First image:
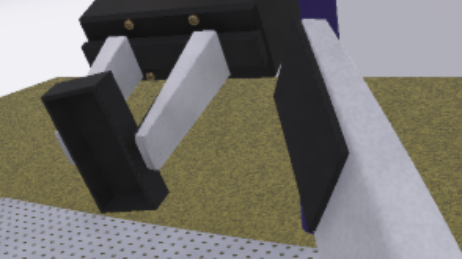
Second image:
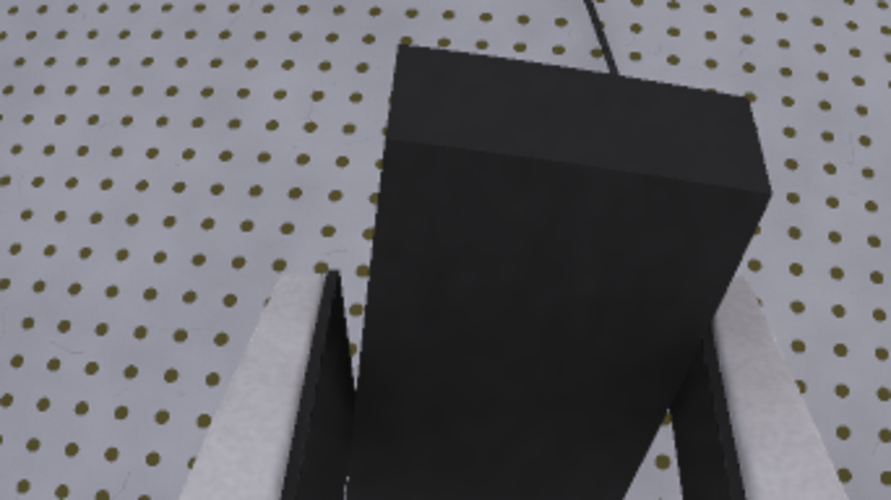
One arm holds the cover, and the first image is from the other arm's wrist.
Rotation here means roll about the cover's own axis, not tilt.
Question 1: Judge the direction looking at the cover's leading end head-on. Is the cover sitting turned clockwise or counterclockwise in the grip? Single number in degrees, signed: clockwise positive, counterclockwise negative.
-10.2
